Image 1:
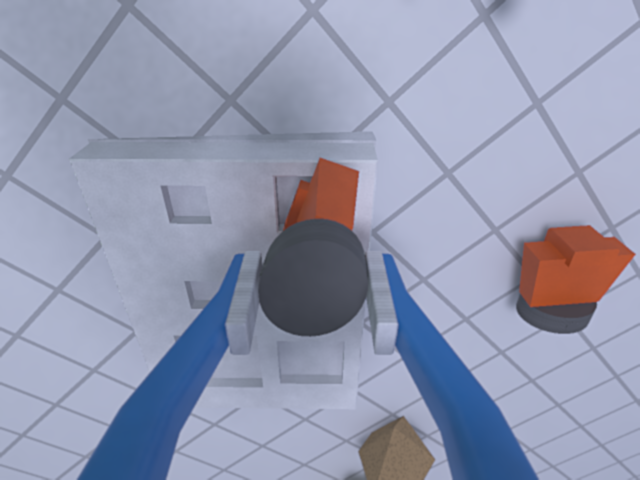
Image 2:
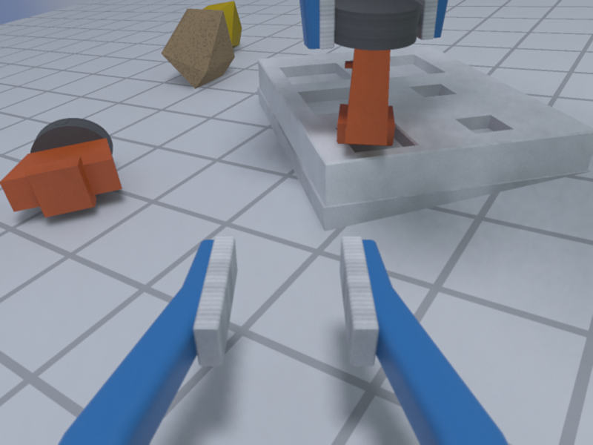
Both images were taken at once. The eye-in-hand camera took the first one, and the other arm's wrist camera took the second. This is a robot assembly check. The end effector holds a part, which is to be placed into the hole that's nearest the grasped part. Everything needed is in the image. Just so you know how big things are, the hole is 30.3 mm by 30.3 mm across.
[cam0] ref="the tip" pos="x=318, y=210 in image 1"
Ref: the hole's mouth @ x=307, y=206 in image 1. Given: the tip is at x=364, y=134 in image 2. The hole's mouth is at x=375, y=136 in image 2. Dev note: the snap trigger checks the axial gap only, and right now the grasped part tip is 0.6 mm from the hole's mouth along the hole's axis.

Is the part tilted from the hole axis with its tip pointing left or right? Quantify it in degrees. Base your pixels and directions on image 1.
right, 1°
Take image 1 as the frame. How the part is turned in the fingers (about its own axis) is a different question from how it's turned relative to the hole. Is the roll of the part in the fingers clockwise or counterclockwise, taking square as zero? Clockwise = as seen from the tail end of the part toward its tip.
clockwise
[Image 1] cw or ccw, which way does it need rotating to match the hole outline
ccw
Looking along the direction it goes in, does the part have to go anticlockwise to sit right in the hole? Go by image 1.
Yes
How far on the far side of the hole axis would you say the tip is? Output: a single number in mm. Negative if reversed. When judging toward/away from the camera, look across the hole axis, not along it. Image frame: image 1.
2
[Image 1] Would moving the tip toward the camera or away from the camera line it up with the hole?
toward
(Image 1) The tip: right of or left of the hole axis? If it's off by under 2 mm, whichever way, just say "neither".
right
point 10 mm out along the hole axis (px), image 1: x=307, y=216
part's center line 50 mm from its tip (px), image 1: x=313, y=274
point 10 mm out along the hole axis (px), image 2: x=376, y=116
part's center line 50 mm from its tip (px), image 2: x=372, y=29
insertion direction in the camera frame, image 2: [0.02, 0.85, 0.53]
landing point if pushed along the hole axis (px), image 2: x=364, y=135
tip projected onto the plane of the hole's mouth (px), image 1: x=318, y=209
